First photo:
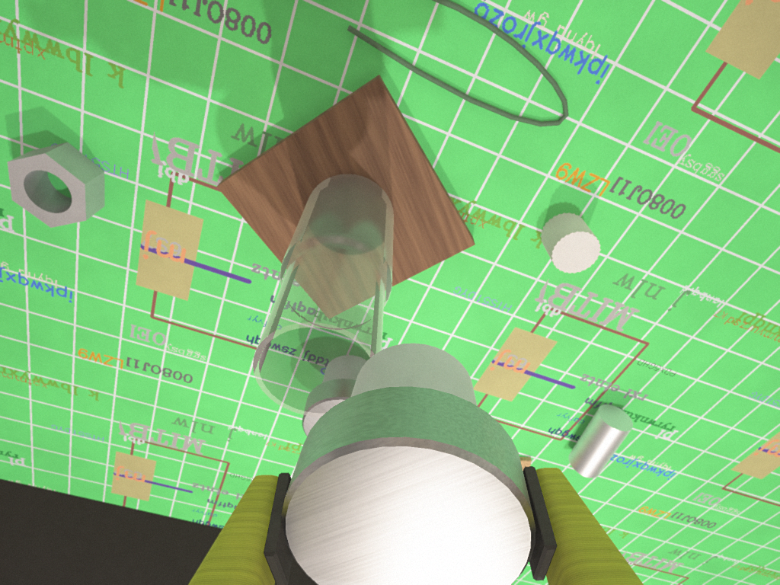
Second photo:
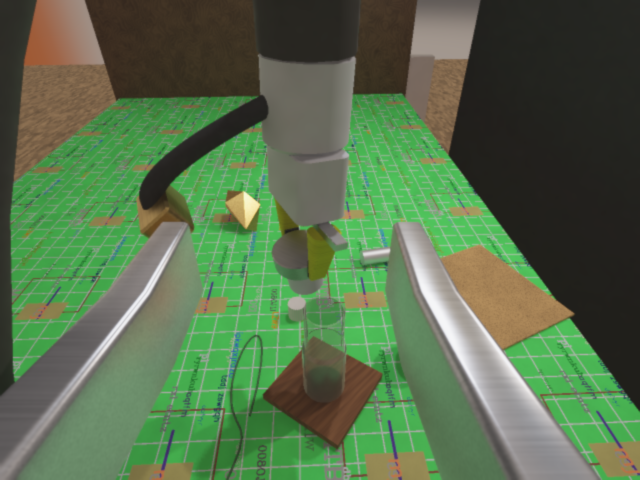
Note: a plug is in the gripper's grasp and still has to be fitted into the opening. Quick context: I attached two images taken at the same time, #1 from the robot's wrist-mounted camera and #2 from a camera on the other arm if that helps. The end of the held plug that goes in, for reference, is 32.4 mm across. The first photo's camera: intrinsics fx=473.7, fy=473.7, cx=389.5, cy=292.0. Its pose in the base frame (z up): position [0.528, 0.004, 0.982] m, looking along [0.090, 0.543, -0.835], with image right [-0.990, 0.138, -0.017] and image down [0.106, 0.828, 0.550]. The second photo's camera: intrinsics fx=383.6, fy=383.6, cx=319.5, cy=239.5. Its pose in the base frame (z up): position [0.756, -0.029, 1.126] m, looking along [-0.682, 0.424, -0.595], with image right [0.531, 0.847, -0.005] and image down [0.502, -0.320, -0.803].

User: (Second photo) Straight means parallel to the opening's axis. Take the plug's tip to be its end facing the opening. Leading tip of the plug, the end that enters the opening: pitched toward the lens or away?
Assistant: Away

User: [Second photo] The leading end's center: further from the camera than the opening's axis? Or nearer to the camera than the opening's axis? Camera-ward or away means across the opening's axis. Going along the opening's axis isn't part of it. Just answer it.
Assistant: further

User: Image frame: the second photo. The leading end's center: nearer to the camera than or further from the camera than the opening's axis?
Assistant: further

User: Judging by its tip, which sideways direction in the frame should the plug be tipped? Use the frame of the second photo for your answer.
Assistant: Left

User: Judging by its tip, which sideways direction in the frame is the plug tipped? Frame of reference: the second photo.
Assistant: Right
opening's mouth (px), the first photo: (316, 373)
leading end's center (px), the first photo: (413, 394)
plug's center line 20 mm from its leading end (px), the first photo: (410, 450)
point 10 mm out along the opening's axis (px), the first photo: (311, 398)
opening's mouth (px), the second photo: (324, 310)
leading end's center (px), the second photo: (306, 281)
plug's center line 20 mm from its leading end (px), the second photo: (302, 266)
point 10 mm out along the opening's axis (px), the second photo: (324, 302)
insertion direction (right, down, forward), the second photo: [0.00, 0.80, 0.60]
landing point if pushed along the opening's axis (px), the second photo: (306, 291)
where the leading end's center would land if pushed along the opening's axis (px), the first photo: (412, 360)

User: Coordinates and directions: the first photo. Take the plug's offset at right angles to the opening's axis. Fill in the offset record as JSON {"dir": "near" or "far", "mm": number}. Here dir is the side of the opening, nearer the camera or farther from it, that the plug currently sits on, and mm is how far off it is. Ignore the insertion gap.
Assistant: {"dir": "near", "mm": 7.7}

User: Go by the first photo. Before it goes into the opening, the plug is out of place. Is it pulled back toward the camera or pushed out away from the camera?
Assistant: Pulled back
